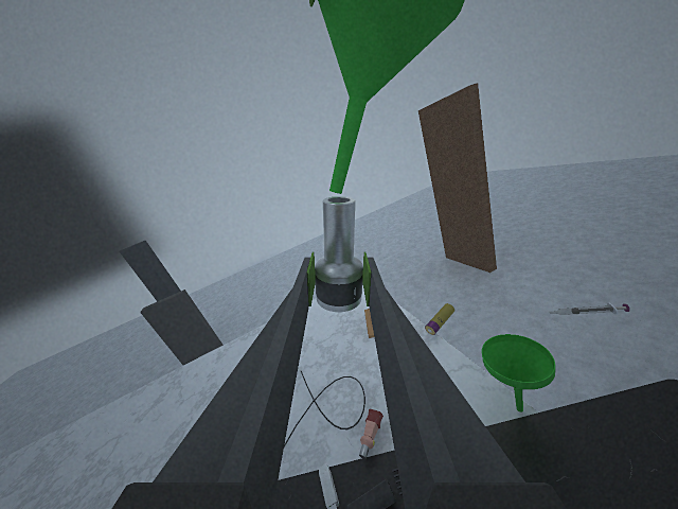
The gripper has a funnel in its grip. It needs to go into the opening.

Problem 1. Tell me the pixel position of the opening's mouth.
(339, 200)
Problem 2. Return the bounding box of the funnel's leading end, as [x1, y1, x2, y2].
[329, 190, 341, 193]
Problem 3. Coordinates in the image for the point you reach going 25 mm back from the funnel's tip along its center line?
(348, 140)
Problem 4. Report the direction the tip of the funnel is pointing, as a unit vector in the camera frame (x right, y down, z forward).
[-0.25, 0.90, 0.36]
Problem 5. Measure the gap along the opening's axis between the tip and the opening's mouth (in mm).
1.4
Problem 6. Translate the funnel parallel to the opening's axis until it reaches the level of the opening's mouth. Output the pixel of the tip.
(335, 194)
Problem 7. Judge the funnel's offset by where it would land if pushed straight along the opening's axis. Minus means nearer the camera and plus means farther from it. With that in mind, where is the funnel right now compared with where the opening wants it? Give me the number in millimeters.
+11.7 mm
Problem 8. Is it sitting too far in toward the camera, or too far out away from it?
Too far out away from it
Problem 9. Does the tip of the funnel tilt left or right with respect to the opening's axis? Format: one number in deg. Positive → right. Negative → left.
-14
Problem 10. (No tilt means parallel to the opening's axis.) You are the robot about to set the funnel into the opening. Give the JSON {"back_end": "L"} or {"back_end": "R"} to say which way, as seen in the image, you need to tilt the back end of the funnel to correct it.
{"back_end": "L"}
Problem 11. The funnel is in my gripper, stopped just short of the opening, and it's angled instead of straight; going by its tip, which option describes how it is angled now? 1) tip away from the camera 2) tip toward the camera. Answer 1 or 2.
2
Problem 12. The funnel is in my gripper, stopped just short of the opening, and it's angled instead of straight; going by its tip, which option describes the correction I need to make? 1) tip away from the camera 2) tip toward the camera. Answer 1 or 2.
1
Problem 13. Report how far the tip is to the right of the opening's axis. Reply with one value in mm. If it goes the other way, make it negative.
-1.7
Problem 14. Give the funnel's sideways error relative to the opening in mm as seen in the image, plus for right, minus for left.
-1.7 mm
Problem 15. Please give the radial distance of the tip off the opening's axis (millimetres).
11.9
